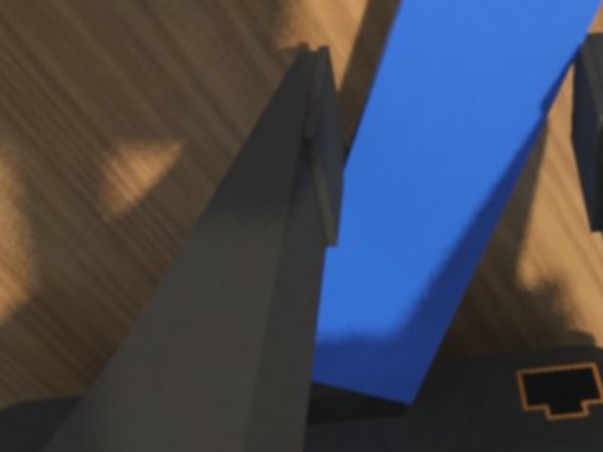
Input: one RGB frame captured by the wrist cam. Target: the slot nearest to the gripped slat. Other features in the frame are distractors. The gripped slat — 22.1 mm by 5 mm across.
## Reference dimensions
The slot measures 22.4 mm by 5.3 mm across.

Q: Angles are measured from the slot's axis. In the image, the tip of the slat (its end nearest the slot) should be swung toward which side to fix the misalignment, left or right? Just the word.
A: right
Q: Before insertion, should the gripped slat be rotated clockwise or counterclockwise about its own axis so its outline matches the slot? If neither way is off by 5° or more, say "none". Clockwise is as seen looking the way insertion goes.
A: none
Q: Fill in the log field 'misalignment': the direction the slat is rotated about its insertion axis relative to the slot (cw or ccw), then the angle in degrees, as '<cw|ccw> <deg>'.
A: cw 3.5
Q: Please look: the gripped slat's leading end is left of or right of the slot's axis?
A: Right
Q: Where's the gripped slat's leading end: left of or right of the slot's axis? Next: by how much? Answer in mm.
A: Right, 2.5 mm
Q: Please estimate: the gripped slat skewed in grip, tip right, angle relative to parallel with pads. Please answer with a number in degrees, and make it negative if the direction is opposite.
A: -23.0
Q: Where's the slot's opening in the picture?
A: x=335, y=409
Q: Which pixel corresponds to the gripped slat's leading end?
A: x=344, y=376
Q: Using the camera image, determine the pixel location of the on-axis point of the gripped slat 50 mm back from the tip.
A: x=450, y=116
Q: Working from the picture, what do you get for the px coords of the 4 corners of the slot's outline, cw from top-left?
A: x=267, y=403, x=403, y=389, x=404, y=415, x=264, y=429
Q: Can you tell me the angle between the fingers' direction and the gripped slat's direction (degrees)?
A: 97.7°
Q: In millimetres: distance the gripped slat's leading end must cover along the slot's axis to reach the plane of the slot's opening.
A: 6.6 mm
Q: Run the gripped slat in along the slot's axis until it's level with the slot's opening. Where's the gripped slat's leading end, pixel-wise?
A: x=350, y=405
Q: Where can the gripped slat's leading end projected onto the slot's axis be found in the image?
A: x=329, y=380
